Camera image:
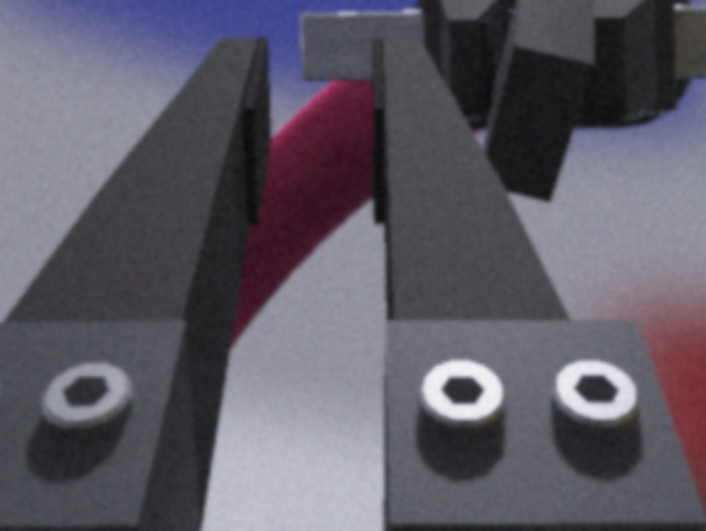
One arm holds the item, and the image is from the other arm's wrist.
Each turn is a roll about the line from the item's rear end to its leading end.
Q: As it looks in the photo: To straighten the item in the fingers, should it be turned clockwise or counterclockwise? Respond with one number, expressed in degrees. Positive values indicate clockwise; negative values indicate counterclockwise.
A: -16
